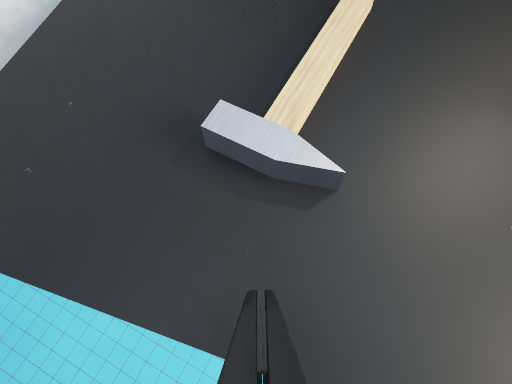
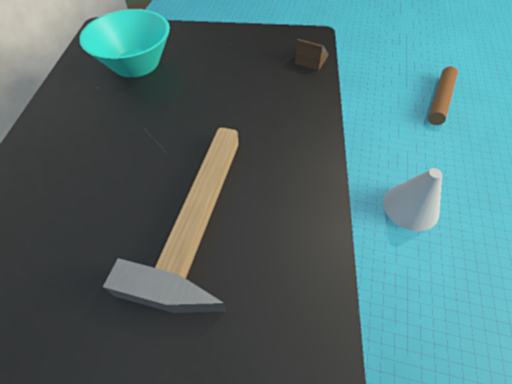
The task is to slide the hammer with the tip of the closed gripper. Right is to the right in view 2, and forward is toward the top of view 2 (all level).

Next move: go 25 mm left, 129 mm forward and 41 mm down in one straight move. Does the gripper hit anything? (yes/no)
no
